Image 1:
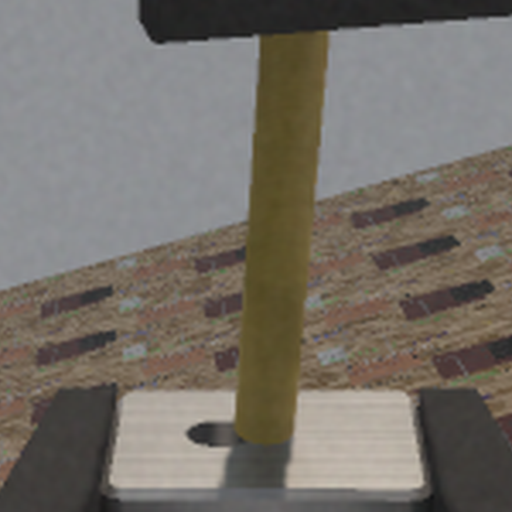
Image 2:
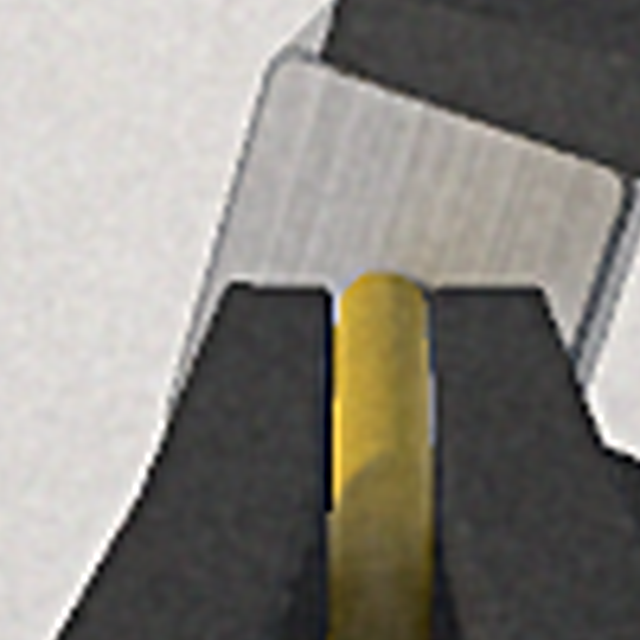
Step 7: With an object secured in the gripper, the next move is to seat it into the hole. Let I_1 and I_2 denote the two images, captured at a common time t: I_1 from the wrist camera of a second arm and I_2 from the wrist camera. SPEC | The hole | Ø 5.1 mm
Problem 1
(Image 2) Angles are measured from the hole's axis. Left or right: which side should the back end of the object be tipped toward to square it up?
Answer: Left
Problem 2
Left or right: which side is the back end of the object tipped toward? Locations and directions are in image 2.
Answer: Right
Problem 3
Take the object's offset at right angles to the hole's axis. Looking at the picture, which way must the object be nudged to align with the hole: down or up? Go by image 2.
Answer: Down
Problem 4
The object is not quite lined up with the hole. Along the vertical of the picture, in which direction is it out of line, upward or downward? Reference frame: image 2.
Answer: Upward
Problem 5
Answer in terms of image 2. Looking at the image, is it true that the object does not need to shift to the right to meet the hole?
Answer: Yes
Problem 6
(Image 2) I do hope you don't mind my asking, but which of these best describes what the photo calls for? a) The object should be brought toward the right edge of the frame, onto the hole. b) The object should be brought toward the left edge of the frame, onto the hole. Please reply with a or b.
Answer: b
